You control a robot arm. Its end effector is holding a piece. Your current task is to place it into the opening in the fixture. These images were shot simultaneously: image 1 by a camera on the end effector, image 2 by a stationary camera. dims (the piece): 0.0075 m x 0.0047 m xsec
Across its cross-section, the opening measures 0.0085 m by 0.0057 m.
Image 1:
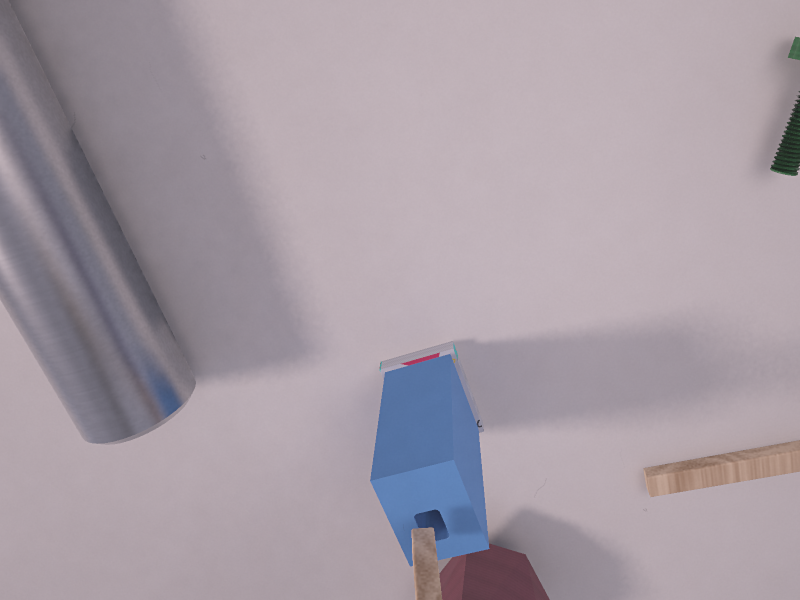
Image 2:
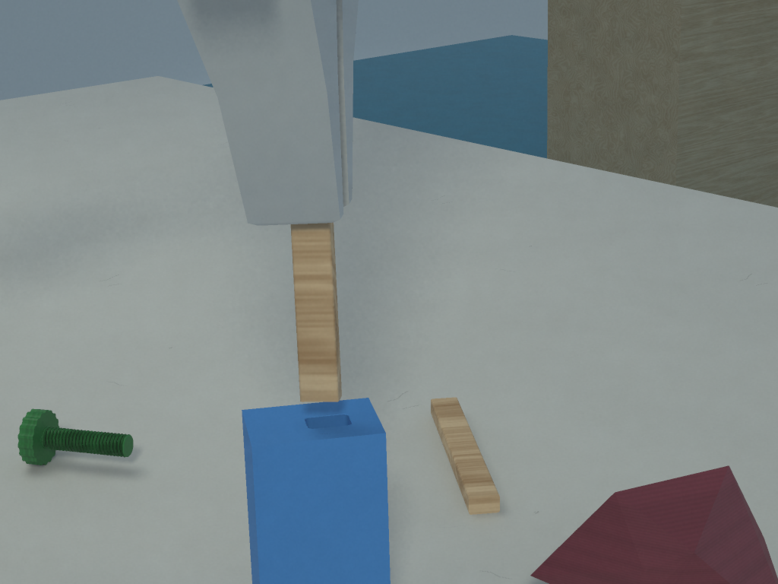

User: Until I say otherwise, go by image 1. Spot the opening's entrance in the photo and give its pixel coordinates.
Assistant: [432, 526]
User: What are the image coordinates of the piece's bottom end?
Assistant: [423, 541]
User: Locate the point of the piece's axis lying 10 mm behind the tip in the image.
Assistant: [426, 578]
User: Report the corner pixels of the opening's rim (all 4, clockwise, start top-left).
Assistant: [413, 515], [438, 509], [450, 537], [425, 543]
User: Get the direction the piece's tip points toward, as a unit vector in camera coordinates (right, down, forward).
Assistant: [-0.03, -0.40, 0.92]
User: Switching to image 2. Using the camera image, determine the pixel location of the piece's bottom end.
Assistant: [321, 398]
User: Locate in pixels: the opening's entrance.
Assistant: [328, 421]
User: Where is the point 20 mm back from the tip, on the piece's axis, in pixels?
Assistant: [315, 296]
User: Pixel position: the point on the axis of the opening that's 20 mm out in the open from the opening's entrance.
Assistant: [324, 322]
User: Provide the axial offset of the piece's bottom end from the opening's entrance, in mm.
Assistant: 5.4
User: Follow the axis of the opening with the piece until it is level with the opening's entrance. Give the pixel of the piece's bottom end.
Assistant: [322, 424]
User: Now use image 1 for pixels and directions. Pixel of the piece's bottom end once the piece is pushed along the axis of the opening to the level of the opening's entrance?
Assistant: [423, 523]
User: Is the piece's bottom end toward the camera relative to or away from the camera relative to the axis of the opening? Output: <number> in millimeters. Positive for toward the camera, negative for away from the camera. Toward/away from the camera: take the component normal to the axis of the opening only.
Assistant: 0.8
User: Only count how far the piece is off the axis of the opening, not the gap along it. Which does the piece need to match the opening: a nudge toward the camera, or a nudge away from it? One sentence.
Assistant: It needs a nudge away from the camera.
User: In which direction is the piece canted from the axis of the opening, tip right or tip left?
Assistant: Left
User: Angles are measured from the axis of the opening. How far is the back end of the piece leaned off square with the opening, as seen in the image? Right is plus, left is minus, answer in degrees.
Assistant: 5°
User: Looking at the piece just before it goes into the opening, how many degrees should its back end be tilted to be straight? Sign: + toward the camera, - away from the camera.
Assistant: -2°
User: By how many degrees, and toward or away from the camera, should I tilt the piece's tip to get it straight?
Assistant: 2 degrees, toward the camera.
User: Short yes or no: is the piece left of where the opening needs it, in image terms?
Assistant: Yes
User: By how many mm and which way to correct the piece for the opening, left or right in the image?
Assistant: 1.9 mm right
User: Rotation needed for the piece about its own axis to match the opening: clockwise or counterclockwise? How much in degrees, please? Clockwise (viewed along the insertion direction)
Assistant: 18° counterclockwise
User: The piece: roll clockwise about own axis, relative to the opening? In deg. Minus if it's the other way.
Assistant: 18
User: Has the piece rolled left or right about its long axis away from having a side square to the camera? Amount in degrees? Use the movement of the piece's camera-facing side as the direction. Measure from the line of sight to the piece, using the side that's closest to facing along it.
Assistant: 3° right
